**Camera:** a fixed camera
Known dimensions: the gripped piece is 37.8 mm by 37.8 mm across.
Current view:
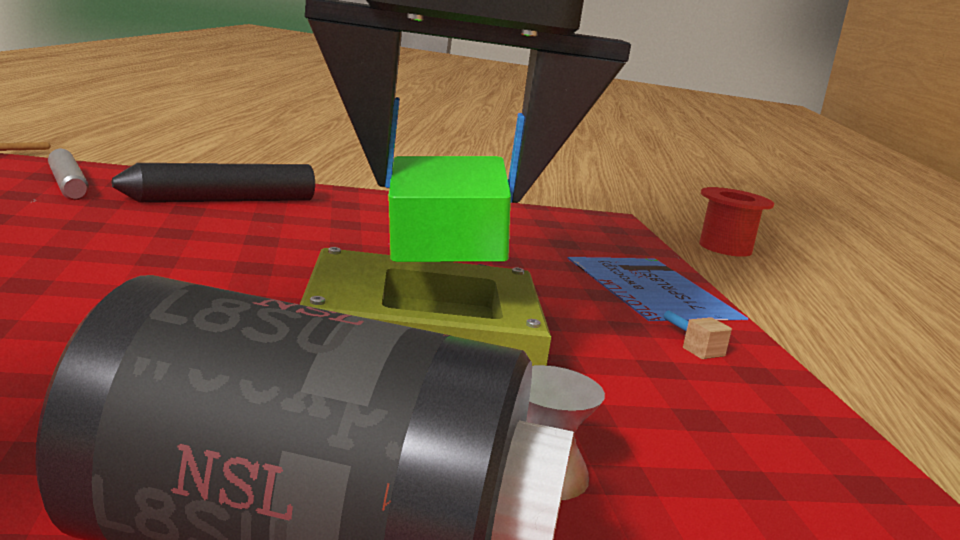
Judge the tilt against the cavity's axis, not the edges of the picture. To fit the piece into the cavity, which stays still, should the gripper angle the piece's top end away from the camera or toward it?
Angle the top end 9 degrees away from the camera.
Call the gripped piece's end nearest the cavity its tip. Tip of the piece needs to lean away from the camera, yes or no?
No
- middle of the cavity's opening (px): (442, 292)
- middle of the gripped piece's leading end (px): (449, 237)
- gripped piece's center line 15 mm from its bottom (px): (449, 196)
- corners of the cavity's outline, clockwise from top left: (386, 267), (495, 279), (503, 320), (381, 307)
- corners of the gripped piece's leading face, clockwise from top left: (395, 215), (501, 215), (509, 262), (390, 262)
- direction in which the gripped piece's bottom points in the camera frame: [-0.02, 0.89, 0.45]
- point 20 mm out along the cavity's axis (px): (449, 237)
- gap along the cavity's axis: 20 mm
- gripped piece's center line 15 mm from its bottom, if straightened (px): (454, 194)
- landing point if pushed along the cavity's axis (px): (441, 293)
